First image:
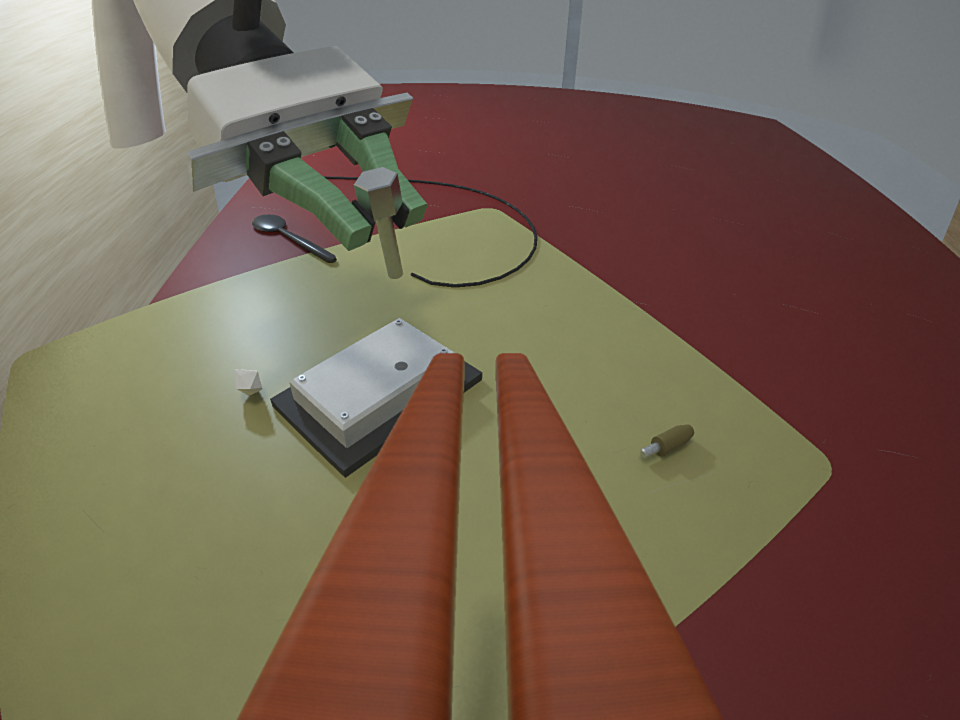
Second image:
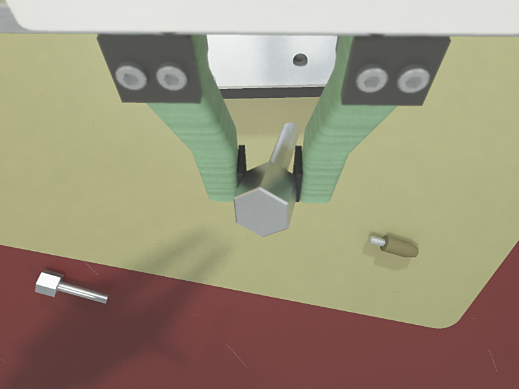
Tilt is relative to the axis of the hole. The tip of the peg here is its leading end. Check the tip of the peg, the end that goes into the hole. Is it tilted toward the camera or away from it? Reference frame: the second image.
Toward the camera
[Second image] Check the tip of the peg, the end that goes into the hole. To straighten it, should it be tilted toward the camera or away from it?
Away from it
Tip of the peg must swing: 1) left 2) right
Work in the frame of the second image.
1
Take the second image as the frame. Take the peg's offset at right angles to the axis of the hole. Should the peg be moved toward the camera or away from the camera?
toward the camera
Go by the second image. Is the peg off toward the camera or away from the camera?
away from the camera
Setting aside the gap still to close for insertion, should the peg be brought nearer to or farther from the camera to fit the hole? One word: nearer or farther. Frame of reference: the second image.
nearer
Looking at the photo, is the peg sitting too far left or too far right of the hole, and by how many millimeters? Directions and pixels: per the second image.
Too far left, 8.1 mm
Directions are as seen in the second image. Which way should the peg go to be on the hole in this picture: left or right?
right
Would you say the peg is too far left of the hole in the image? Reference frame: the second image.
Yes
